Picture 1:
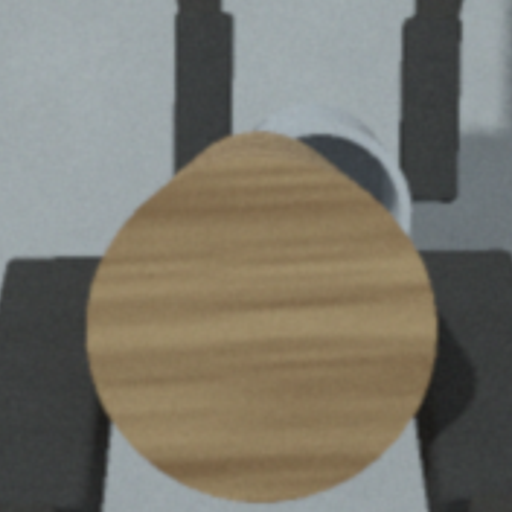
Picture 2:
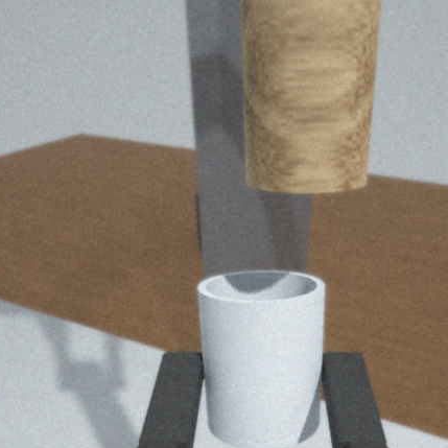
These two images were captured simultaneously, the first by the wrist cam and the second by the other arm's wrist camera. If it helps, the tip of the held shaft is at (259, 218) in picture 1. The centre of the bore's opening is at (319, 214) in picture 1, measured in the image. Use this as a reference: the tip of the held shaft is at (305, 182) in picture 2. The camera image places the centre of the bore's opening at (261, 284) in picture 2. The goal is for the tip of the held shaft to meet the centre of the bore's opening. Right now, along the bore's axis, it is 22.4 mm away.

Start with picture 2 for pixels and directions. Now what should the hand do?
Swing the held shaft's tail end 4.8 degrees away from the camera, pivoting on its tip. Shift the held shaft 9.9 mm left and 2.6 mm away from the camera. Then guide it straight in.
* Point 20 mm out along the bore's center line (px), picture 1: (325, 236)
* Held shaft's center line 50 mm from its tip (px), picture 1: (260, 253)
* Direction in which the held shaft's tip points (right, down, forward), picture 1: [-0.03, -0.18, 0.98]
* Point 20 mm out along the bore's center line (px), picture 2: (259, 194)
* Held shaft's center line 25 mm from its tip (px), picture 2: (309, 39)
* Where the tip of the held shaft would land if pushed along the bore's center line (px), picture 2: (303, 287)
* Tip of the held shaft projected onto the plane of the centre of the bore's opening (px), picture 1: (259, 195)
